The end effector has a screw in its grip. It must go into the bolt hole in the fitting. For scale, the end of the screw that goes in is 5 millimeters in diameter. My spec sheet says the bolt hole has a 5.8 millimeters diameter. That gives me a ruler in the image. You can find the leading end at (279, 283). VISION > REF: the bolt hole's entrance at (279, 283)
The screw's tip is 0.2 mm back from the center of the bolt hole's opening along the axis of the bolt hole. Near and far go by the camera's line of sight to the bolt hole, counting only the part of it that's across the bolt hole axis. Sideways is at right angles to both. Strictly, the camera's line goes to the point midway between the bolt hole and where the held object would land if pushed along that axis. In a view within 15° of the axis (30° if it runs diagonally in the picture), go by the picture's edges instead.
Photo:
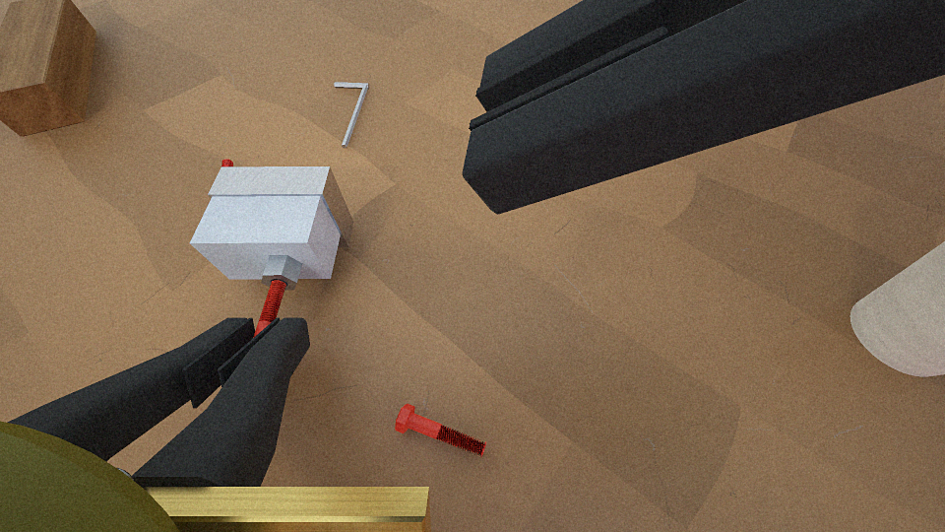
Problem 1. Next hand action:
It's lined up and straight, so slide it straight in.
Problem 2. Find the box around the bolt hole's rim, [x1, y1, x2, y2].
[270, 278, 287, 286]
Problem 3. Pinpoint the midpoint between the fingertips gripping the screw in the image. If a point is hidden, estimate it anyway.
(267, 333)
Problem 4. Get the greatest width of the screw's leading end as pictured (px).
15 px
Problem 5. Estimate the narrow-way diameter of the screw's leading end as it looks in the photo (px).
6 px
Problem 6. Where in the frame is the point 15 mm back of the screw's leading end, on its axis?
(266, 322)
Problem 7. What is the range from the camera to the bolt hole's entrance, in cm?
14.9 cm
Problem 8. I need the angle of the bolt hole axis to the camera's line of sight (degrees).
64°
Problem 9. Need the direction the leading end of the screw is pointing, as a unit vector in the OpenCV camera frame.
[0.00, -0.85, 0.53]
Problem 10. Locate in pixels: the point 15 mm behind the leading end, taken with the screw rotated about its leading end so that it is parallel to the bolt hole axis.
(266, 322)
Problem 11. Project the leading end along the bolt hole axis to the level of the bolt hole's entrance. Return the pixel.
(279, 282)
